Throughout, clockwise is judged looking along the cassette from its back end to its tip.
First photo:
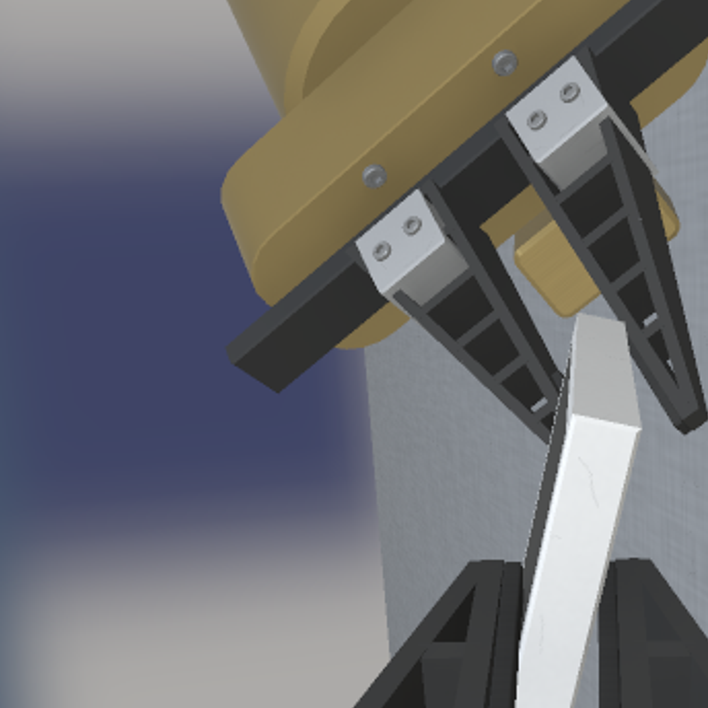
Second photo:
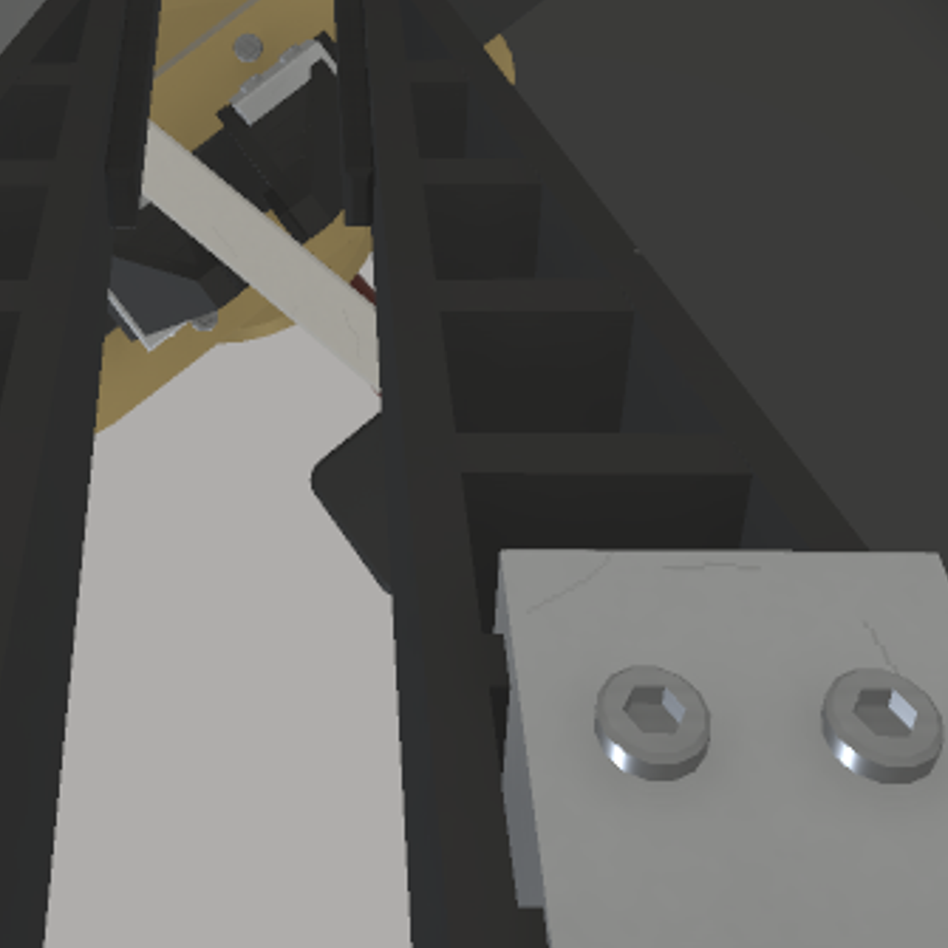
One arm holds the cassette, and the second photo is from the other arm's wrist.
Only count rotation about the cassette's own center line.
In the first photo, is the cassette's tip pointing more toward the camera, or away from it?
Away
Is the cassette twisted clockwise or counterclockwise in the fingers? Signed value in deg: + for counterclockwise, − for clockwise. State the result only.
-13
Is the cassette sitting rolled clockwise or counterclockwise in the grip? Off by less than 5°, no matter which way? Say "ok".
Clockwise
